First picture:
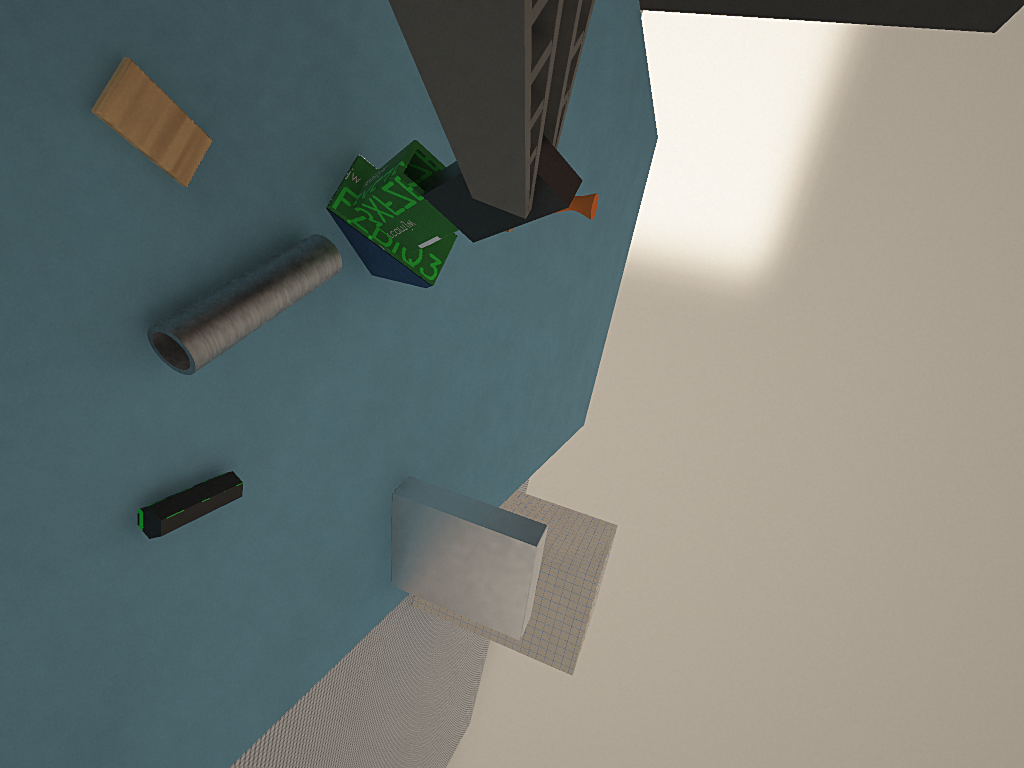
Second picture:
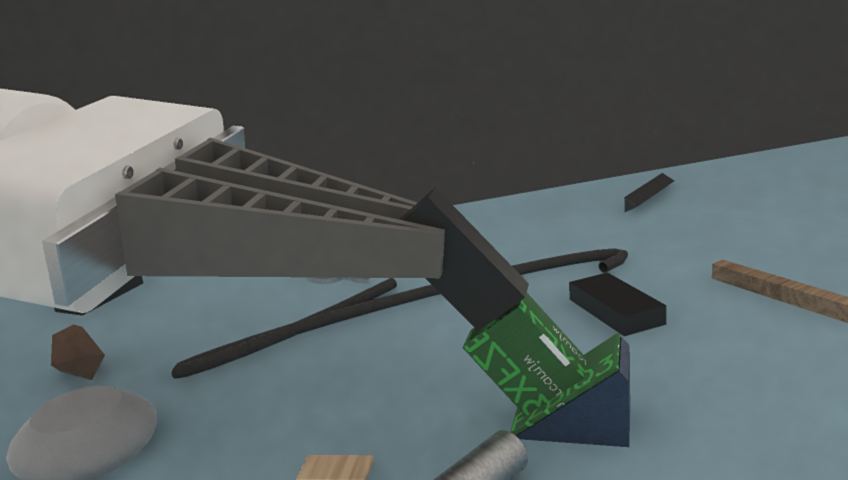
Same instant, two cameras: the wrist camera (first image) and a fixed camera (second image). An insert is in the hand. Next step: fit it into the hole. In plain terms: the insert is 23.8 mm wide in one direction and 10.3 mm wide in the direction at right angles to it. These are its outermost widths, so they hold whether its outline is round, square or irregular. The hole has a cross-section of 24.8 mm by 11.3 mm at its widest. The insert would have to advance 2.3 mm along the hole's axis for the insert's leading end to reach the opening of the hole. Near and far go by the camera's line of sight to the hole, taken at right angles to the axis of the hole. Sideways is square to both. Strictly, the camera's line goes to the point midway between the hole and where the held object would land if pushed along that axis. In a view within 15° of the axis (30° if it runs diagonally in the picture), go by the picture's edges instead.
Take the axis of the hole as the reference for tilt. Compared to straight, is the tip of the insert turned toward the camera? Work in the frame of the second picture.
No

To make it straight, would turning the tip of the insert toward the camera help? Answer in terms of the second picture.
Yes

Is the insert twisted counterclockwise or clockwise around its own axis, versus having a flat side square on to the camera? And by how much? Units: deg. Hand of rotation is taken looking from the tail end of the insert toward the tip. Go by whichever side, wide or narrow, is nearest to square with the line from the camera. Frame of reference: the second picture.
Clockwise, 28 deg

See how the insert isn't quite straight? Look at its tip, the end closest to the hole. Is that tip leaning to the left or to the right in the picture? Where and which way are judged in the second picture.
Right

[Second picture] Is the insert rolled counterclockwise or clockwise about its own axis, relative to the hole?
Clockwise

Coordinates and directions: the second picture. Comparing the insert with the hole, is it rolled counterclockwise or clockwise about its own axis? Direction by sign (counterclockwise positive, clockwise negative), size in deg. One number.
-3

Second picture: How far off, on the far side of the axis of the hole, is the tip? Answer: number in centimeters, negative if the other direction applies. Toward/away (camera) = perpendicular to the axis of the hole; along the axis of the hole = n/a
-0.75

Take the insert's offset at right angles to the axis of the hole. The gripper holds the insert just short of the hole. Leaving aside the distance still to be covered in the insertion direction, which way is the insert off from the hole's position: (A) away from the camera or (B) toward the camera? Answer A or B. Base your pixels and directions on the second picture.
B
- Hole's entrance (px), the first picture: (438, 185)
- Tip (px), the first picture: (455, 209)
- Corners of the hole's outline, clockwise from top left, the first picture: (417, 148), (471, 197), (459, 221), (403, 173)
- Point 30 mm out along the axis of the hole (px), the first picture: (490, 152)
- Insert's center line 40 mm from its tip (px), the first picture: (526, 174)
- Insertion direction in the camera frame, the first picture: [-0.63, 0.04, 0.78]
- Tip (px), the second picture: (503, 307)
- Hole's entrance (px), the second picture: (493, 318)
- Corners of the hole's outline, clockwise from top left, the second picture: (473, 329), (520, 294), (515, 307), (467, 342)
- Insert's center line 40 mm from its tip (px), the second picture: (428, 231)
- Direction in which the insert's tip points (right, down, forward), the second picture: [0.69, 0.71, 0.14]
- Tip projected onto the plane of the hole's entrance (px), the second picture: (507, 312)
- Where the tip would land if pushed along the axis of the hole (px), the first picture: (451, 210)
